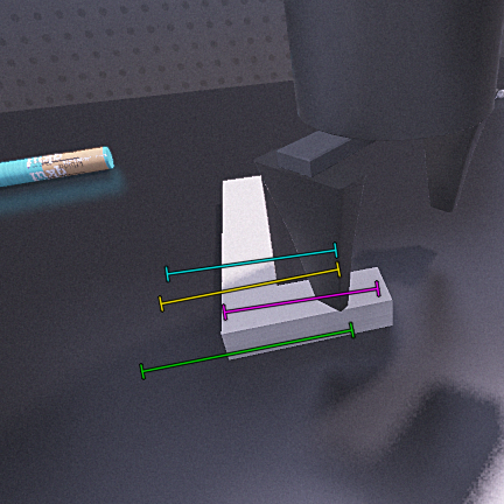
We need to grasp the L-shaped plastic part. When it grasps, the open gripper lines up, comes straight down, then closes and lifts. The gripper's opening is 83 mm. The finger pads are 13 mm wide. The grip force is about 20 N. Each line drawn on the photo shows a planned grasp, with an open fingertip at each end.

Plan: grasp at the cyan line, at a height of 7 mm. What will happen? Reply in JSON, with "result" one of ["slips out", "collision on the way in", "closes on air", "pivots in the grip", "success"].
{"result": "success"}
